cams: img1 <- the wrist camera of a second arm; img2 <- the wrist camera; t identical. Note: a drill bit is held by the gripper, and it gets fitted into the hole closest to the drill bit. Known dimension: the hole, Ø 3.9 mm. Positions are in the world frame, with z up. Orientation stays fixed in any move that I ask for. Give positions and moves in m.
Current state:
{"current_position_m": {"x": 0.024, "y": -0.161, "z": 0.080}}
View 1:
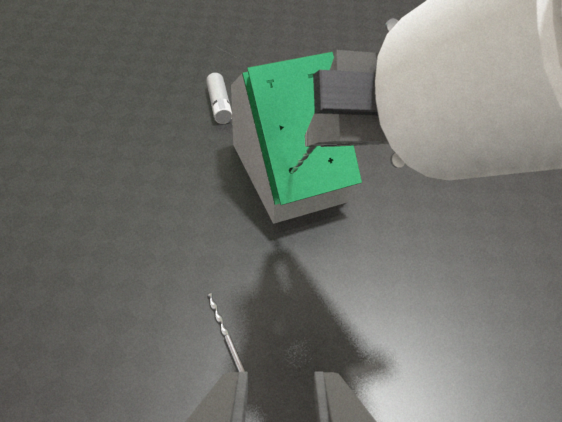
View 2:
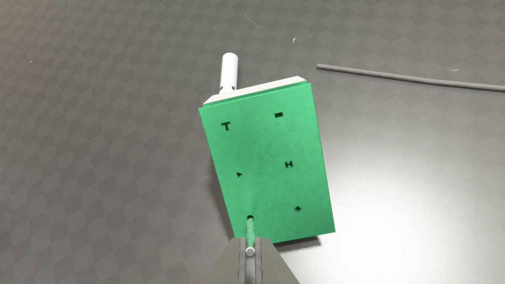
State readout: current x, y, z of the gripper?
{"x": 0.024, "y": -0.161, "z": 0.080}
